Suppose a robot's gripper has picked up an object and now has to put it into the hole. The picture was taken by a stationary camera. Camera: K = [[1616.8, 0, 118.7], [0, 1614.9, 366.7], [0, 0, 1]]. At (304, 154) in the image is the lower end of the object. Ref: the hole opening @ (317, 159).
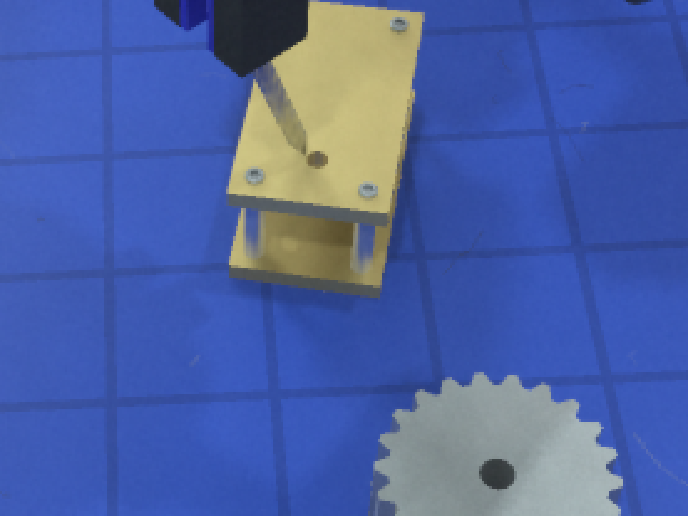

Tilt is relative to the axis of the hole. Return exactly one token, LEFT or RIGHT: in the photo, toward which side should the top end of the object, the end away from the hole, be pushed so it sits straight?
RIGHT

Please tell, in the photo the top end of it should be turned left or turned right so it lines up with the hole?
right

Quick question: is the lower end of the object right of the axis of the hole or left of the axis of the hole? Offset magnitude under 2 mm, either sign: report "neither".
Left

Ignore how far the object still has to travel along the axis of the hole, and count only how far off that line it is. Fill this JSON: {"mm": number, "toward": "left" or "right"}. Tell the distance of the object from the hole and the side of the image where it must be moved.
{"mm": 2.9, "toward": "right"}

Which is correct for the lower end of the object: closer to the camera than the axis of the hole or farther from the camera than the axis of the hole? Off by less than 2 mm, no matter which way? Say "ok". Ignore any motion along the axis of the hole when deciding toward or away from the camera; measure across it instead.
ok

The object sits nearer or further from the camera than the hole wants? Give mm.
Further, 1.3 mm.

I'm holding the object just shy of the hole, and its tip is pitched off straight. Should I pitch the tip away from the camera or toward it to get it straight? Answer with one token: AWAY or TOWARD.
TOWARD

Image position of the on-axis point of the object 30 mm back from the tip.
(268, 81)

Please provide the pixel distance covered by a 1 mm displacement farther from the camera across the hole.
3.3

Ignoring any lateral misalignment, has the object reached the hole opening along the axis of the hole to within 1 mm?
Yes

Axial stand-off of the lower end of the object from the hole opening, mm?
0.3 mm

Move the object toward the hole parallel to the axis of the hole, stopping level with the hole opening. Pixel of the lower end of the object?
(304, 155)
